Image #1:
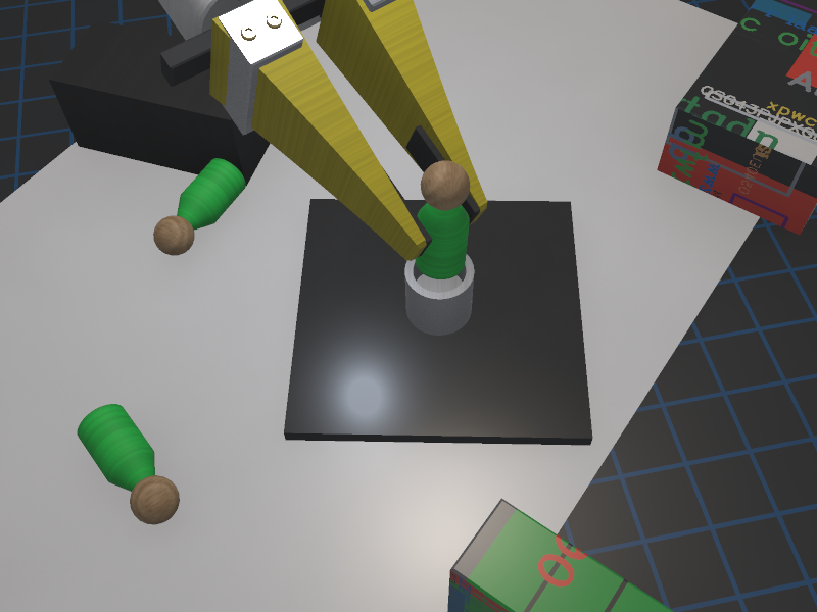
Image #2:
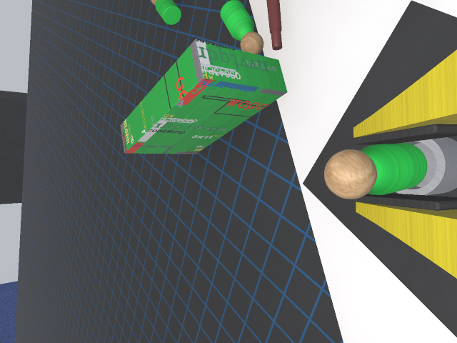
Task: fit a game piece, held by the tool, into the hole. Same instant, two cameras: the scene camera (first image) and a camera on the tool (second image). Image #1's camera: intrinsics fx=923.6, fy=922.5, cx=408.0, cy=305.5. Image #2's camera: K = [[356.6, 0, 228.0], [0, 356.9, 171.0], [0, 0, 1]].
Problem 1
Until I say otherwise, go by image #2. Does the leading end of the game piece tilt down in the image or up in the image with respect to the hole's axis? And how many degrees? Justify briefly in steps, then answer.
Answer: Leading end at [403, 165]
30 mm back along its center line: [355, 173]
If it were straight, that would be at [352, 166]
The difference has a component of 6.6 px down in the image
At about 3.54 px/mm, that's 6.6 / 3.54 = 1.9 mm
Its back end leans asin(1.9 / 30) = 4° that way, so its leading end points up in the image
Final answer: 4° up
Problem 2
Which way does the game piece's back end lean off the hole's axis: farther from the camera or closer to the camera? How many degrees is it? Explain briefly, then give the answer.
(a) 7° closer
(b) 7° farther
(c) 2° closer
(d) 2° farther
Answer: Leading end at [403, 165]
30 mm back along its center line: [355, 173]
If it were straight, that would be at [352, 166]
The difference has a component of 2.7 px closer to the camera
At about 3.16 px/mm, that's 2.7 / 3.16 = 0.9 mm
Its back end leans asin(0.9 / 30) = 2° that way, so its leading end points farther from the camera
Final answer: c
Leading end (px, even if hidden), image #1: [440, 261]
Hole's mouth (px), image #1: [439, 270]
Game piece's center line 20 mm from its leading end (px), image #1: [443, 216]
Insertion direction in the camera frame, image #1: [0.02, 0.56, 0.83]
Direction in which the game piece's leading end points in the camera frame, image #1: [-0.02, 0.61, 0.79]
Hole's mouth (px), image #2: [410, 165]
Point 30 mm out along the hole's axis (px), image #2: [362, 166]
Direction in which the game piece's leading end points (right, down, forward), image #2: [0.77, -0.08, 0.64]
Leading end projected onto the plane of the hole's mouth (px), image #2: [410, 165]
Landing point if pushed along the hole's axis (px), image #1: [440, 270]
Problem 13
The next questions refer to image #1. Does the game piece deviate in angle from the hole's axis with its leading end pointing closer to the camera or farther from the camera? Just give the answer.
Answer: Closer
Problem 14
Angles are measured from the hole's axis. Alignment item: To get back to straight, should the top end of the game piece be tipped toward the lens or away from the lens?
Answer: The top end should be tipped 3° toward the lens.
